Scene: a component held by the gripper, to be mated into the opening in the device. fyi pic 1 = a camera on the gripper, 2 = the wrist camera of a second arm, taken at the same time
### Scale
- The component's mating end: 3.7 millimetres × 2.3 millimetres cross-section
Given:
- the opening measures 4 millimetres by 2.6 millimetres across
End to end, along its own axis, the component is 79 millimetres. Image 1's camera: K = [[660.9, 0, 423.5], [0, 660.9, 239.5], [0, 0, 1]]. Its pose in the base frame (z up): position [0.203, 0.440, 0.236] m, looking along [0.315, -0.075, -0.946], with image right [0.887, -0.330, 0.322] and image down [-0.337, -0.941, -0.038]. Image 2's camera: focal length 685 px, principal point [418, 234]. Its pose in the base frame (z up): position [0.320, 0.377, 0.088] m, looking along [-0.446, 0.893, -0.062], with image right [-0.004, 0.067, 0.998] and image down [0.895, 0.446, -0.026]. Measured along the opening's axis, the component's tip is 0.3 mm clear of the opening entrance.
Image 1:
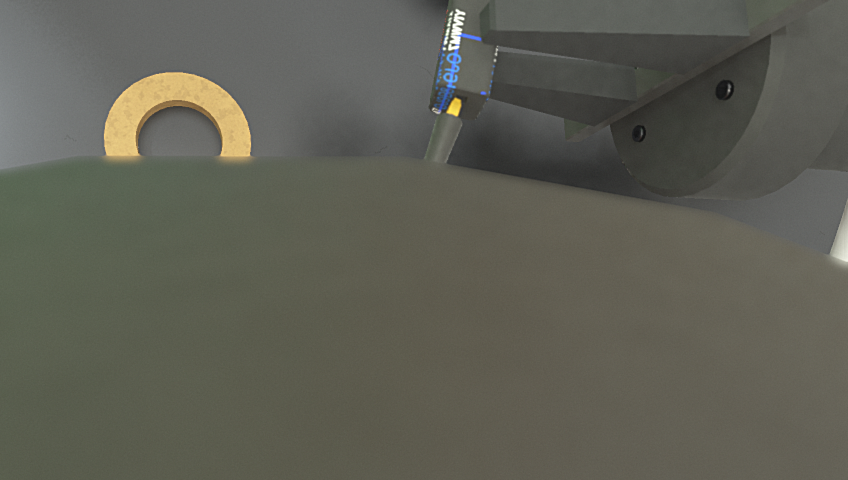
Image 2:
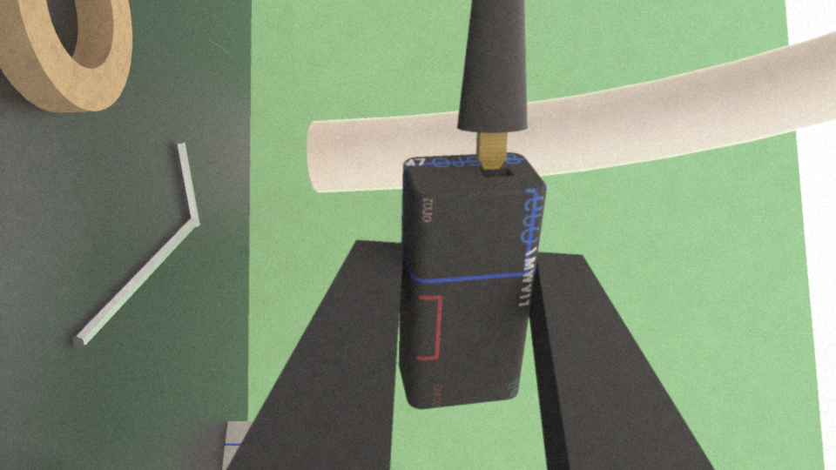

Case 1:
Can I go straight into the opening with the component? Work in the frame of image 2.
No. Tilt the component's rear end 3° to the right and 9° toward the viewer, pivoting on its tip. Turn it 3° anticlockwise, as seen from its rear end. Move the component 0.8 mm to the right and 0.6 mm toward the viewer. Then guide it straight in.
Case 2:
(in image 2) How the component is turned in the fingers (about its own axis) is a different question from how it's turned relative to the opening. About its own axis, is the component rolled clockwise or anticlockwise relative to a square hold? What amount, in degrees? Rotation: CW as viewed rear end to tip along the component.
clockwise, 7°
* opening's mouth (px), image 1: [461, 99]
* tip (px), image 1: [456, 100]
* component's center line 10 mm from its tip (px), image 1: [443, 138]
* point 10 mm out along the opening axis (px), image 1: [453, 139]
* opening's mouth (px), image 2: [496, 172]
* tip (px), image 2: [490, 167]
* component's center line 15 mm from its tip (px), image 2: [495, 54]
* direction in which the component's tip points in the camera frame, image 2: [-0.01, 0.93, 0.37]
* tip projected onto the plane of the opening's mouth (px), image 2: [490, 169]
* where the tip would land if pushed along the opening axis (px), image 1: [457, 99]
